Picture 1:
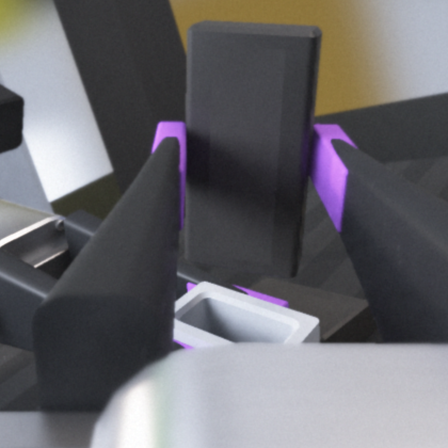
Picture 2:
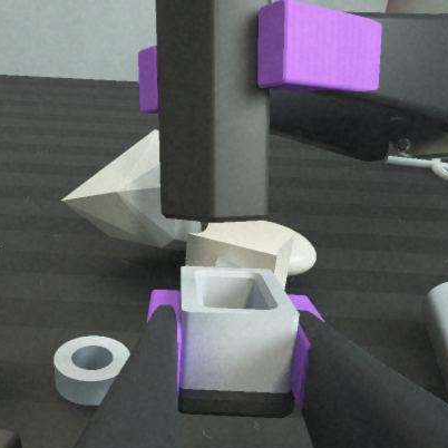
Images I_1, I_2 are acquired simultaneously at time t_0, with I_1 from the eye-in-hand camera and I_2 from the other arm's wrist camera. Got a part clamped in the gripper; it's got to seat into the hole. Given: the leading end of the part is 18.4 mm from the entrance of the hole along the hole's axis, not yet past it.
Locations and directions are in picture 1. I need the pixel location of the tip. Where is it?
[243, 260]
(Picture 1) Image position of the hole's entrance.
[234, 319]
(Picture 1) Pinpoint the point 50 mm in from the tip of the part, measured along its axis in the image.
[250, 113]
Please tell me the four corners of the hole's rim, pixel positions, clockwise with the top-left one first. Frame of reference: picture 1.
[175, 316], [205, 292], [297, 323], [269, 352]
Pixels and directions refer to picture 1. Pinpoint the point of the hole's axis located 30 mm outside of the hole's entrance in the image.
[227, 238]
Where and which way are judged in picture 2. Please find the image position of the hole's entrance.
[232, 287]
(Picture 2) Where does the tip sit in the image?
[210, 219]
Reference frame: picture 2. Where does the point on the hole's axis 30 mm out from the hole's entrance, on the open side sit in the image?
[241, 175]
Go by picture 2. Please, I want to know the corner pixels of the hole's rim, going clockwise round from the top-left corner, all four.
[199, 270], [254, 272], [273, 308], [204, 305]
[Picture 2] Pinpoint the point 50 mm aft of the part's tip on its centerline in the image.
[208, 12]
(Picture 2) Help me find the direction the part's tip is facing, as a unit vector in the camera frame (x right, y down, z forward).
[0.03, 0.97, 0.24]
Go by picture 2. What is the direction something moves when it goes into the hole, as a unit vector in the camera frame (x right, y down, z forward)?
[-0.03, 0.94, 0.34]
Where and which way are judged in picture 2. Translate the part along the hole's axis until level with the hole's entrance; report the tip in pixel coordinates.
[205, 286]
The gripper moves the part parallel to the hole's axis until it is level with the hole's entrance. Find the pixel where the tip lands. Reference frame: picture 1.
[247, 308]
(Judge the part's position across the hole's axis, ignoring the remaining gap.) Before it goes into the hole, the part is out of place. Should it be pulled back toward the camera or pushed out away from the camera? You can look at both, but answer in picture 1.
Pulled back
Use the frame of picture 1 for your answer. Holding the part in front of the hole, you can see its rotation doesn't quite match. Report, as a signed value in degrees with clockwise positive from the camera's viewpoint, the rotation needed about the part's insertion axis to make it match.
+21.3 degrees
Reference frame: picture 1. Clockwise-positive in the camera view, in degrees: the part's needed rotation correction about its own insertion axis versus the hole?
21.3°
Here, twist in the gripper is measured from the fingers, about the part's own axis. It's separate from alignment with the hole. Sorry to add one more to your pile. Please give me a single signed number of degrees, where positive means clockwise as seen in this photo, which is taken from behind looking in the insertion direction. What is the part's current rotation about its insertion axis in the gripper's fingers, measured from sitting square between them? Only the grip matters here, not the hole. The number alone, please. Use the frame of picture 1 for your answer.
17.0
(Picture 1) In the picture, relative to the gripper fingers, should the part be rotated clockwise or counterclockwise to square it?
It should be rotated counterclockwise.
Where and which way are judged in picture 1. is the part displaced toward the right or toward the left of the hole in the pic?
toward the right
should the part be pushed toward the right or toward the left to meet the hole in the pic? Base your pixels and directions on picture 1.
toward the left
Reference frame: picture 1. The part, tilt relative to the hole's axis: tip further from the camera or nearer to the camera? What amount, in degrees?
Further, 0.5°
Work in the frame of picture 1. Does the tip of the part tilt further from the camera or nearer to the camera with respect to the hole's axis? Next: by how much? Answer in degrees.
Further, 0.5°
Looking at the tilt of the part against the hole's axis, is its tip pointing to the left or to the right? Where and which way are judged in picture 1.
Left
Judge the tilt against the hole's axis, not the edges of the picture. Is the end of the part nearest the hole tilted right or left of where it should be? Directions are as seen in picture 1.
left
